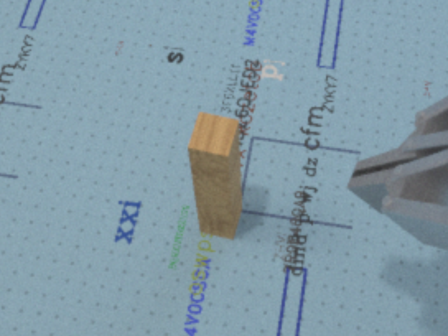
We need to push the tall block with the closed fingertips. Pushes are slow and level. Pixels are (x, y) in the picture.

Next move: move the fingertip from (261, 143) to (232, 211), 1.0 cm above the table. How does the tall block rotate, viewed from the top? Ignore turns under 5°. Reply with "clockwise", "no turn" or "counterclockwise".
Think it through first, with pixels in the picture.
In the picture, it goes mostly down.
The center of mass is at (217, 180). Projected to the push's height, it's at (220, 213).
The push's line passes right of the center of mass.
Pushing down, right of the center of mass, turns it clockwise.
Answer: clockwise
